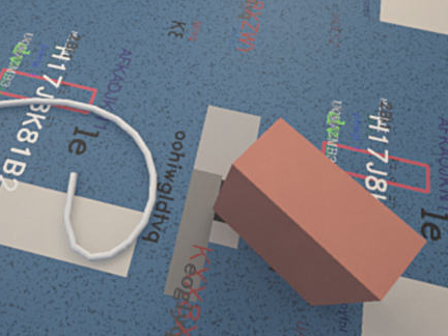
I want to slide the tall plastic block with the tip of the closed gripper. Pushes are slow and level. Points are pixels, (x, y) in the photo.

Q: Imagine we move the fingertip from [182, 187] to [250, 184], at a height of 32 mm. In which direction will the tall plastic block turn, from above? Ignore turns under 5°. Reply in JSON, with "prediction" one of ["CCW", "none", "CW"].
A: {"prediction": "CW"}

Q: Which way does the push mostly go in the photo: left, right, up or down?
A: right
